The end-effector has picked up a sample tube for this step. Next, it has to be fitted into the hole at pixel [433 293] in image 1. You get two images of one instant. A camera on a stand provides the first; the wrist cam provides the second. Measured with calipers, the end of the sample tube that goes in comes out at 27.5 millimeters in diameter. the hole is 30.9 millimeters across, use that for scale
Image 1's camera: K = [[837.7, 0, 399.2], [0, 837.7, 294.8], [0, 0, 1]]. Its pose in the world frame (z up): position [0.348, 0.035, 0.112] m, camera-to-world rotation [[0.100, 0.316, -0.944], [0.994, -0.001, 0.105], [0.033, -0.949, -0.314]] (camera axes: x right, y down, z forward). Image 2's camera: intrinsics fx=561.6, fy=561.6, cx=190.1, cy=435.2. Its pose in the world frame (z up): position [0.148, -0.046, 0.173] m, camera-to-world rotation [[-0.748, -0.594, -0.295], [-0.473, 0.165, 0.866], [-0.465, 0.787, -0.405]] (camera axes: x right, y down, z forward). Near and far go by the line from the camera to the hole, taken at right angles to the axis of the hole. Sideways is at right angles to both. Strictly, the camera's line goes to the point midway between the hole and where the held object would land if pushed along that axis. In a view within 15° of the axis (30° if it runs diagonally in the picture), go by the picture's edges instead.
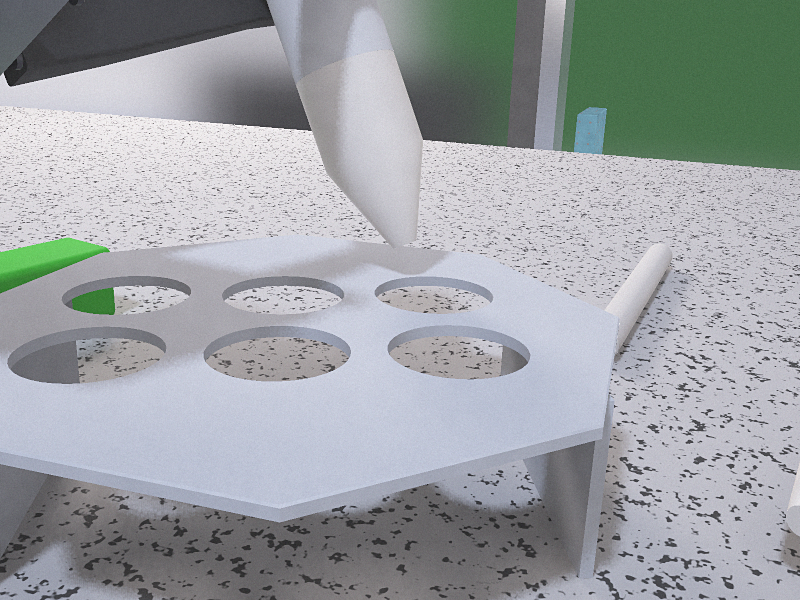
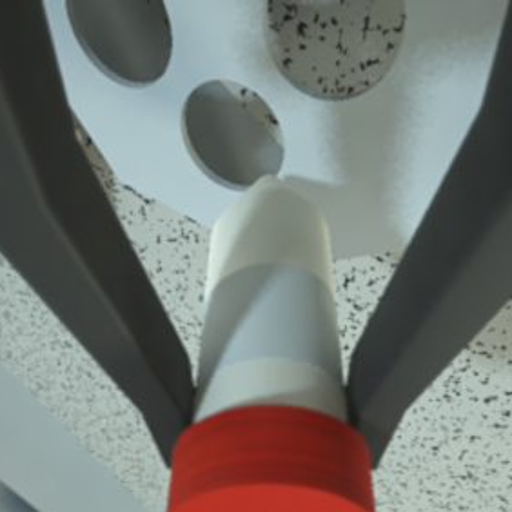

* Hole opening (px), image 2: (231, 140)

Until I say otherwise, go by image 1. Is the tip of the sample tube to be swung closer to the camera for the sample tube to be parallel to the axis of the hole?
No
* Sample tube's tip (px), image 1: (404, 244)
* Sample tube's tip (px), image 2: (268, 187)
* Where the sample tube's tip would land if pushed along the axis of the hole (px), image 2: (283, 165)
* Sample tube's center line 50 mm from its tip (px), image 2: (268, 320)
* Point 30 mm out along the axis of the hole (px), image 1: (439, 179)
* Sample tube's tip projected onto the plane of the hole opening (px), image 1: (403, 277)
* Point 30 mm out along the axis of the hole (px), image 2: (178, 209)

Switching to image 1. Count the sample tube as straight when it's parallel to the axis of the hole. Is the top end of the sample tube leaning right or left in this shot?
Left.
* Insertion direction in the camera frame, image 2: [0.47, -0.79, 0.40]
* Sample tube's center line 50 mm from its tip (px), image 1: (344, 66)

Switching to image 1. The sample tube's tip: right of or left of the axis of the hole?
Left

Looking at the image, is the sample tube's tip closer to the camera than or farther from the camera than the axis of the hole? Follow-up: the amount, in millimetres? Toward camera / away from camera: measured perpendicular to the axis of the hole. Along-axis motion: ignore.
Farther, 13.4 mm

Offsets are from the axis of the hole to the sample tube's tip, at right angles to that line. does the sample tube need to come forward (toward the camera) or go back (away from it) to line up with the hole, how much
forward, 13.4 mm

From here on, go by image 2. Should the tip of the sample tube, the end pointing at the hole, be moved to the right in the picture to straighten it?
Yes

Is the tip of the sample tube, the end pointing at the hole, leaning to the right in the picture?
No
